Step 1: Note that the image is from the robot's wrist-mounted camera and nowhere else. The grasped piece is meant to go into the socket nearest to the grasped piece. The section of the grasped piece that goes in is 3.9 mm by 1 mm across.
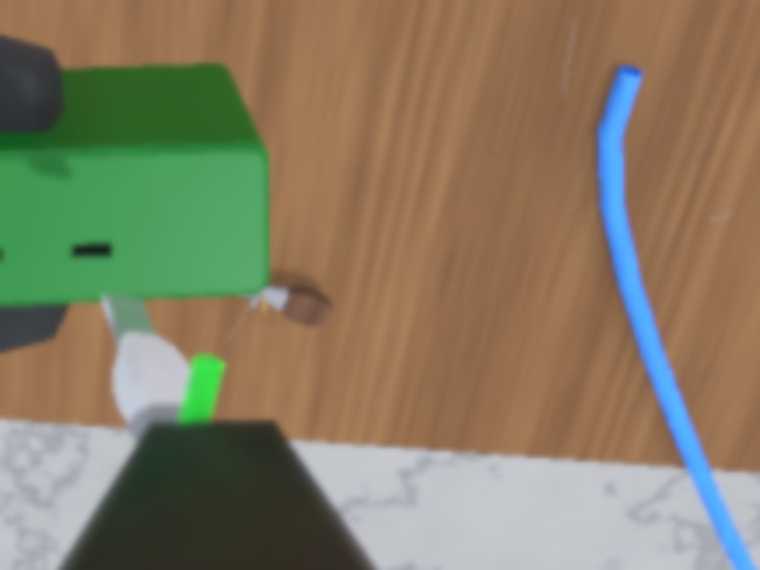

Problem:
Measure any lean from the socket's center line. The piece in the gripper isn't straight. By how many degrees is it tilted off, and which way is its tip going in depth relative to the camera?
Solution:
2°, tip toward the camera

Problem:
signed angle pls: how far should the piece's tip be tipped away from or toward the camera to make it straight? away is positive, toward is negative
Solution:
+2°

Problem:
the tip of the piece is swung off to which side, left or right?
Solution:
left

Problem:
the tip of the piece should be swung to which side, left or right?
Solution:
right

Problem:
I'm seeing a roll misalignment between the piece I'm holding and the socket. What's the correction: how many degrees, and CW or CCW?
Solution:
14° CCW

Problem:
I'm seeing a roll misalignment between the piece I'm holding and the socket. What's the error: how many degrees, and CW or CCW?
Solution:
14° CW

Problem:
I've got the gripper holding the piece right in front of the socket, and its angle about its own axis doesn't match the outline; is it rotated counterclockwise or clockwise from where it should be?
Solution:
It's rotated 14° clockwise from where it should be.

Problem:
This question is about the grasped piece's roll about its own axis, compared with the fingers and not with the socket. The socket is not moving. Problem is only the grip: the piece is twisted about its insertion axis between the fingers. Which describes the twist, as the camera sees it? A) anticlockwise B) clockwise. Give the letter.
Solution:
B

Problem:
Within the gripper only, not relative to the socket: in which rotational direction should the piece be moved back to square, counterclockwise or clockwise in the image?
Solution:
Counterclockwise

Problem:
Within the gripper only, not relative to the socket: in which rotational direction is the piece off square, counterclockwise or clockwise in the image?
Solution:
Clockwise

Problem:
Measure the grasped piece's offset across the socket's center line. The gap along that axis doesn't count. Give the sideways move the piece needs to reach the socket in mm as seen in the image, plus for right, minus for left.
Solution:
-3 mm

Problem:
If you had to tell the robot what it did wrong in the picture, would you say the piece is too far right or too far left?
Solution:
I'd say it's too far right.
